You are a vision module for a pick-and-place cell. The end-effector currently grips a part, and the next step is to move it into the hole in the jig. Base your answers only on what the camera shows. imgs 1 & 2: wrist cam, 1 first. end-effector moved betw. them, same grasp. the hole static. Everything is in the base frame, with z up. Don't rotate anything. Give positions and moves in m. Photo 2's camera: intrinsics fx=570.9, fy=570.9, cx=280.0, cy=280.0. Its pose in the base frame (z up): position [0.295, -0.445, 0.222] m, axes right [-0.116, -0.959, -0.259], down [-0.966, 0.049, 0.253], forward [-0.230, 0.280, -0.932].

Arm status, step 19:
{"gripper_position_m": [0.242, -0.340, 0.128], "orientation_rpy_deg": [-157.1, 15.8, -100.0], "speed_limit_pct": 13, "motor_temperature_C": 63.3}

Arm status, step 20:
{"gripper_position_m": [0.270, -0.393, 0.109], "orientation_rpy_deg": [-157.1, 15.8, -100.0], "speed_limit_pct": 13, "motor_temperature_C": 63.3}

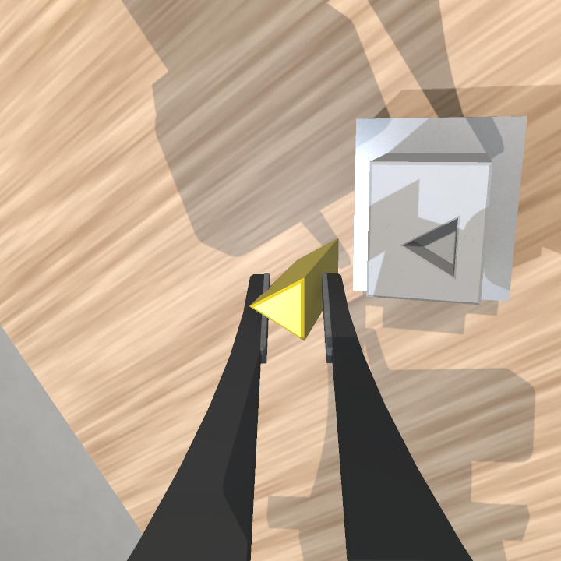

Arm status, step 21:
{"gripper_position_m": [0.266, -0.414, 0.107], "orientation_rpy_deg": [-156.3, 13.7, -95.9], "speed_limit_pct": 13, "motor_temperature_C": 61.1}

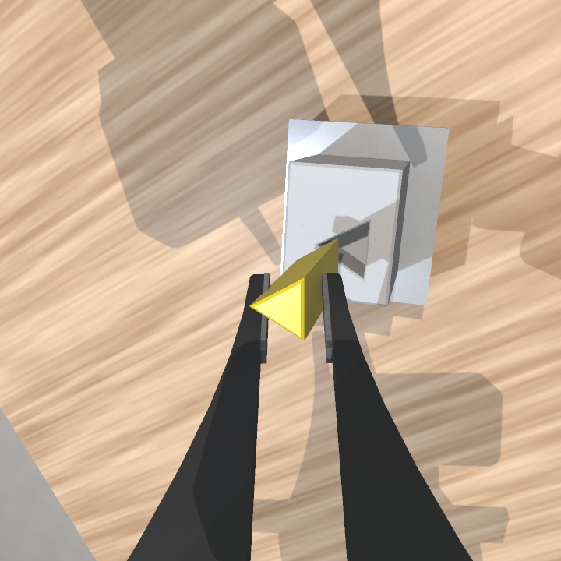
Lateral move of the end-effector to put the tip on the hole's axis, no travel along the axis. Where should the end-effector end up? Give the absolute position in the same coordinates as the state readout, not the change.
[0.267, -0.419, 0.107]

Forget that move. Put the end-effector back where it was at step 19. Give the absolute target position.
[0.242, -0.340, 0.128]
